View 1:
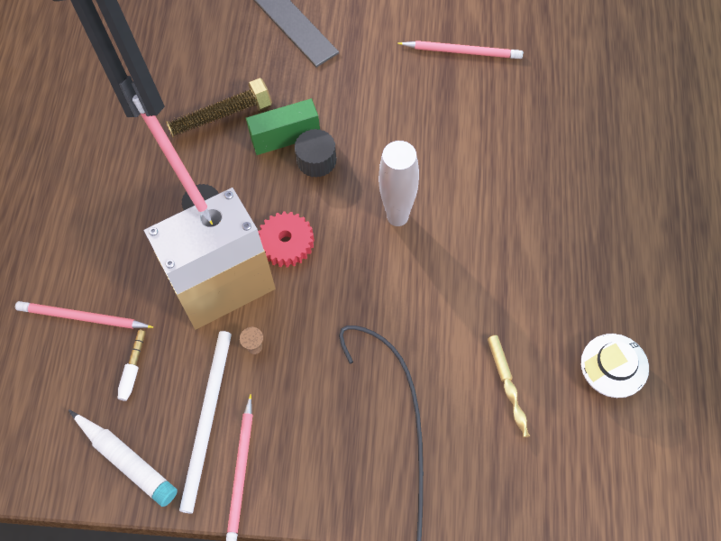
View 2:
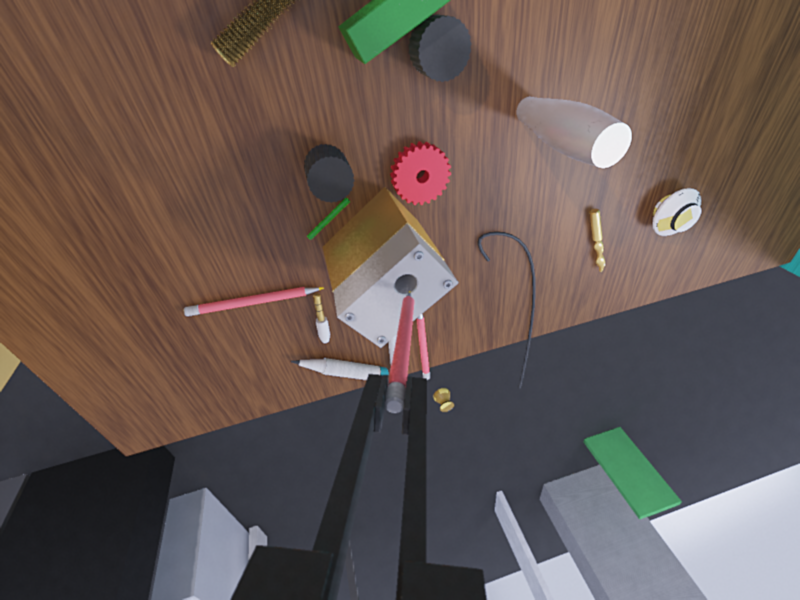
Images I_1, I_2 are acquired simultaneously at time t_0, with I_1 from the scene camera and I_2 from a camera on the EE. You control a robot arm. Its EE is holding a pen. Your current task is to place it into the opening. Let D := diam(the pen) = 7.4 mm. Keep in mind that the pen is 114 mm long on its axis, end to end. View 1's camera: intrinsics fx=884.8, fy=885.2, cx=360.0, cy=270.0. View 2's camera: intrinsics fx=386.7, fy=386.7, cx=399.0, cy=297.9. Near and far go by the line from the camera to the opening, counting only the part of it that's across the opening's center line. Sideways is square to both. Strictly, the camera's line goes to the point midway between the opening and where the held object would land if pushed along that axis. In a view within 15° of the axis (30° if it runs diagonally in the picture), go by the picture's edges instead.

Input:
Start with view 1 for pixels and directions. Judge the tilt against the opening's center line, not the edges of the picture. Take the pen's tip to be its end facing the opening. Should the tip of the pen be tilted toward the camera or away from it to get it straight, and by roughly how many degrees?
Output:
Away from the camera, 19.2°
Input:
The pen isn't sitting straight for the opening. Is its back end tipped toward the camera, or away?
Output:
Away
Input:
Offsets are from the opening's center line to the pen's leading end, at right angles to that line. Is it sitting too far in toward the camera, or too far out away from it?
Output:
Too far in toward the camera
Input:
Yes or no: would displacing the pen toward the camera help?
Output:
No
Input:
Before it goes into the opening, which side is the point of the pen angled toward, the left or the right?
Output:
It's angled toward the right.
